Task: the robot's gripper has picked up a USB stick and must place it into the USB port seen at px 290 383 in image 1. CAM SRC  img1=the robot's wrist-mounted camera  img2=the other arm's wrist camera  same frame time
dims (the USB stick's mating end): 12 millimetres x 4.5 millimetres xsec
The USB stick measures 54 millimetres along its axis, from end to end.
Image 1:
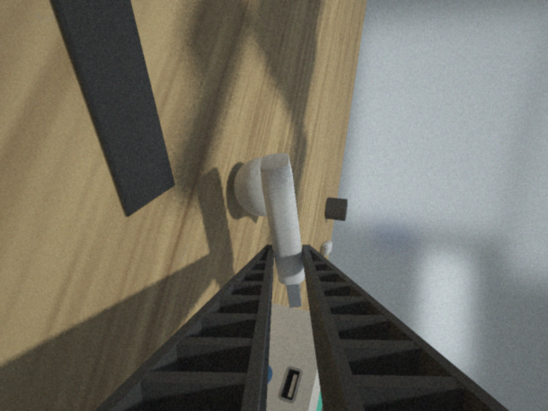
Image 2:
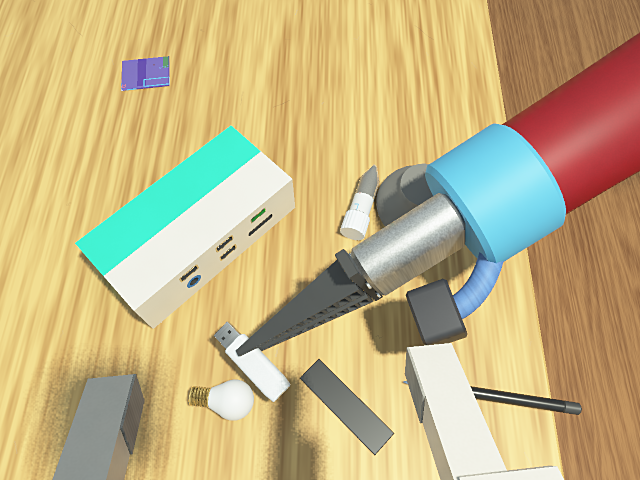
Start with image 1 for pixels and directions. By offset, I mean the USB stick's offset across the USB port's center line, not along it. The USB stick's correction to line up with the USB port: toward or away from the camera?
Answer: Toward
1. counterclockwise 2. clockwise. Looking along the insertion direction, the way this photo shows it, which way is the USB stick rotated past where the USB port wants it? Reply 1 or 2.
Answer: 1
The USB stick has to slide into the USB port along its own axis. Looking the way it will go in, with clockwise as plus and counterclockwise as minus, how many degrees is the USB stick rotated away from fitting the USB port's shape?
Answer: -18°
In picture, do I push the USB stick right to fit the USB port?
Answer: No
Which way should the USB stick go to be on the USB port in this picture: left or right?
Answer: left
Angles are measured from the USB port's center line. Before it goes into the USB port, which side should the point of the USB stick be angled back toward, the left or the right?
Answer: It should be angled back toward the left.
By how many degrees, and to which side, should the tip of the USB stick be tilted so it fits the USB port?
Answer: 5° to the left
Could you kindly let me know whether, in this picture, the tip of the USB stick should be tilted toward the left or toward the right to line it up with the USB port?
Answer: The tip should be tilted toward the left.
